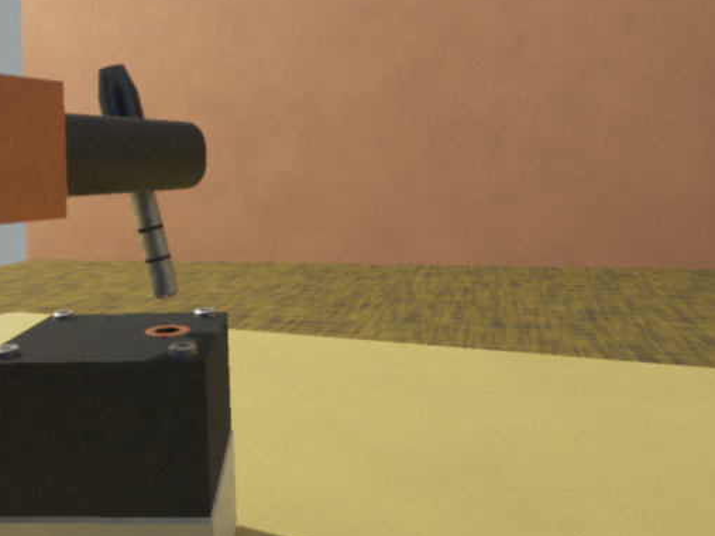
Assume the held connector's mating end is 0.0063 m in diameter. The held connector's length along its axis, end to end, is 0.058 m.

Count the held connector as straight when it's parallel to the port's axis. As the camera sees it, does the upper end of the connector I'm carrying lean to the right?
No
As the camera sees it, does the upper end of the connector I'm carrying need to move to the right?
Yes
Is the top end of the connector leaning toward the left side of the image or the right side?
Left side
